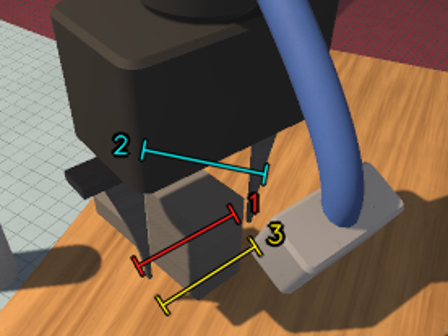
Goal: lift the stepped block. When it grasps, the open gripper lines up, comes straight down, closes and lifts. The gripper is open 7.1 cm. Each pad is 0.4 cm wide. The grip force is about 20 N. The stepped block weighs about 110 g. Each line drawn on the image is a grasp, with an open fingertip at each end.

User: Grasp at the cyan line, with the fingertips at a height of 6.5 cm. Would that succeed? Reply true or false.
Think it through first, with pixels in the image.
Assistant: Open fingertips: (143, 149) and (265, 174)
Way in: clear.
Between the pads: nothing. They close 0.5 cm short of it.
Answer: false
